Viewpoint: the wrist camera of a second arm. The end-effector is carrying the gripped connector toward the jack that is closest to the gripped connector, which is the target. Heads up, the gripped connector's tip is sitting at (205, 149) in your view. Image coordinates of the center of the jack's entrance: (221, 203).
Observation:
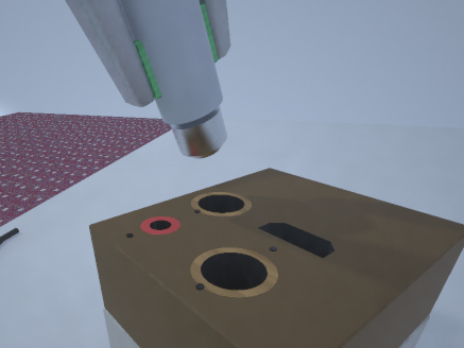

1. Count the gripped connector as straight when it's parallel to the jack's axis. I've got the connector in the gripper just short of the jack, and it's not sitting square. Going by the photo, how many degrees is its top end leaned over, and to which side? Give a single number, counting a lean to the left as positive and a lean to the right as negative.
17.0°
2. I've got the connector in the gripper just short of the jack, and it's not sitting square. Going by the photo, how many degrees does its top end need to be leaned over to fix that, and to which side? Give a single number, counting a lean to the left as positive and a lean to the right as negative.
-17.0°
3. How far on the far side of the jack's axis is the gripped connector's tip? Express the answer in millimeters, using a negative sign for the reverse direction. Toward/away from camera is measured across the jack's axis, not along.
1.3
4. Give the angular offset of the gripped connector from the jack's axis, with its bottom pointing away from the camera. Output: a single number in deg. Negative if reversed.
13.7
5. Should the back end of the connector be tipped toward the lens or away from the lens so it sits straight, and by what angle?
Away from the lens, 13.7°
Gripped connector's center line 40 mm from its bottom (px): (159, 6)
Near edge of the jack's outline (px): (221, 213)
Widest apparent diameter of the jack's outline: 47 px
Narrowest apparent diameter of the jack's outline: 19 px
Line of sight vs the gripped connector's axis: 63.7 degrees
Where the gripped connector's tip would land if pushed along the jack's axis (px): (204, 201)
